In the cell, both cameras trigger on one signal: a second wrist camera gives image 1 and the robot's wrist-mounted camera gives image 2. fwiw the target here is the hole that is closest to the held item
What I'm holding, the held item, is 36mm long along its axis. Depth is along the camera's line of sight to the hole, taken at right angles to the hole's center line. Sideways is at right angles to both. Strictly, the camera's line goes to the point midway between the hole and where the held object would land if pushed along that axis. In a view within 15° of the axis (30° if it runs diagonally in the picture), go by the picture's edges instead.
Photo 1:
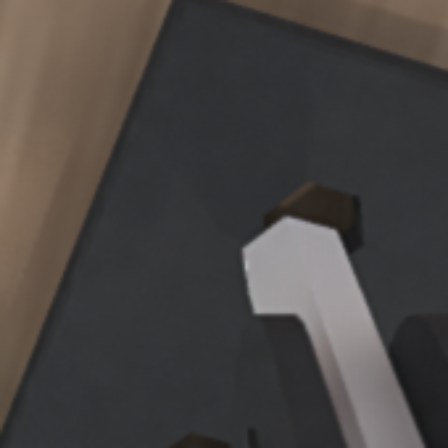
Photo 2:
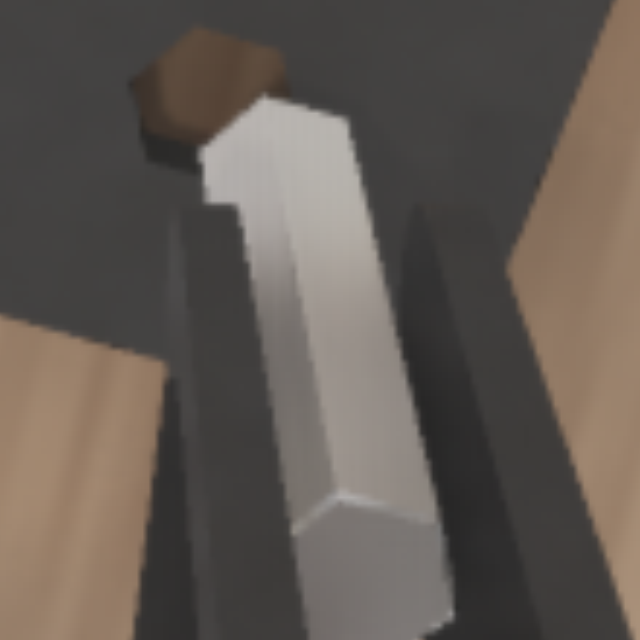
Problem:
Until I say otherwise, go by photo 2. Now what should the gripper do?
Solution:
Shift the held item 2.7 mm left and 1.0 mm toward the camera. Then guide it straight in.

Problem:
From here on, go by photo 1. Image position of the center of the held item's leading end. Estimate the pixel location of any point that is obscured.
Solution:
(291, 261)

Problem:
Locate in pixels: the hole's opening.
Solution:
(314, 230)

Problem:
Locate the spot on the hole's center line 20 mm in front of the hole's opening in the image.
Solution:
(369, 370)

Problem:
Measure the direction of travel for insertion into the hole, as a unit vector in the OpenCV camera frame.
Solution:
[0.00, -0.55, 0.83]

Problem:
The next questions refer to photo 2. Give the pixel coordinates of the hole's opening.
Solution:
(213, 106)

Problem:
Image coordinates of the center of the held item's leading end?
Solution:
(281, 170)

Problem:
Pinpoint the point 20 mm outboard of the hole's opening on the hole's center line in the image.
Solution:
(241, 302)

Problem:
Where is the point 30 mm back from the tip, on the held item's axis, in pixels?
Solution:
(343, 505)

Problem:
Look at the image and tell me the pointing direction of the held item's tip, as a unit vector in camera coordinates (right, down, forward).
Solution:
[0.00, -0.30, 0.96]

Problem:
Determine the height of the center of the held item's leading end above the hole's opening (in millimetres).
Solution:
5.9 mm

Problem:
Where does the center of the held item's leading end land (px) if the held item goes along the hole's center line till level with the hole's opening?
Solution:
(272, 117)

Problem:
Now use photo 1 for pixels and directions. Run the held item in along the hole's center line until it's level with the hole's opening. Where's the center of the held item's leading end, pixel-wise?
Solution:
(278, 224)

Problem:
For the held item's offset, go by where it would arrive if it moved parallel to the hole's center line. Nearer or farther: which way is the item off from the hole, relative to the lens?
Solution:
Nearer
